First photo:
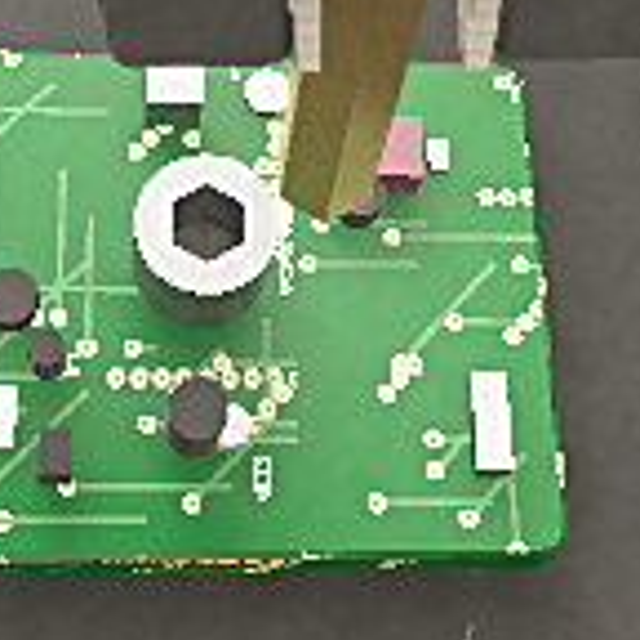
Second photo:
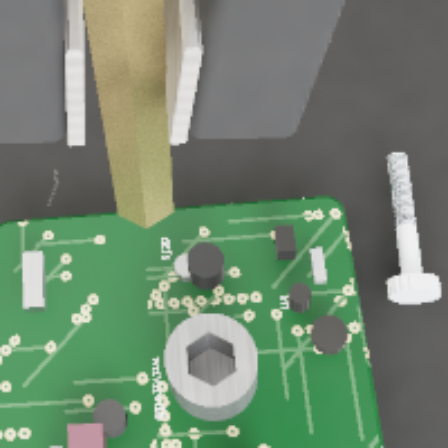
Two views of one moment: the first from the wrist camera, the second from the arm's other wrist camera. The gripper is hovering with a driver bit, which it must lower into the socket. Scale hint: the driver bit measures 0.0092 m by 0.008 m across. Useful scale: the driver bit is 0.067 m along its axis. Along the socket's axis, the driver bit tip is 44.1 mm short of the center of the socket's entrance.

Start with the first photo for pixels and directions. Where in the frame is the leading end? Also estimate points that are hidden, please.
(323, 176)
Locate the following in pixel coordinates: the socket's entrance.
(207, 222)
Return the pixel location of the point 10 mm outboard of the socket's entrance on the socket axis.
(213, 188)
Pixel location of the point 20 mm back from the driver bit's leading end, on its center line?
(345, 78)
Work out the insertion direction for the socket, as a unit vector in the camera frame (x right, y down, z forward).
[-0.11, 0.51, 0.85]
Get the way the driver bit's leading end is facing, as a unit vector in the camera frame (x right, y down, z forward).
[-0.07, 0.51, 0.86]
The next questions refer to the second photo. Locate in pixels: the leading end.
(145, 200)
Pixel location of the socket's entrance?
(210, 359)
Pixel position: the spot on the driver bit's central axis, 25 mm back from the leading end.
(137, 125)
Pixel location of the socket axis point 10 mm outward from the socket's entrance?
(209, 344)
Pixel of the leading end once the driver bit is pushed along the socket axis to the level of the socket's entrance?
(164, 291)
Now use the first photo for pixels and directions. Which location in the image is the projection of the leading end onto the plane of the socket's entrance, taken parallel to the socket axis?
(272, 333)
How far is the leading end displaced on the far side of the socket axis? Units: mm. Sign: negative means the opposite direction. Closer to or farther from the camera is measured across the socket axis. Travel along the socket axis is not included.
-10.4
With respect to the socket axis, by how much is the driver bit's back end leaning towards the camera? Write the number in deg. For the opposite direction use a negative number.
1
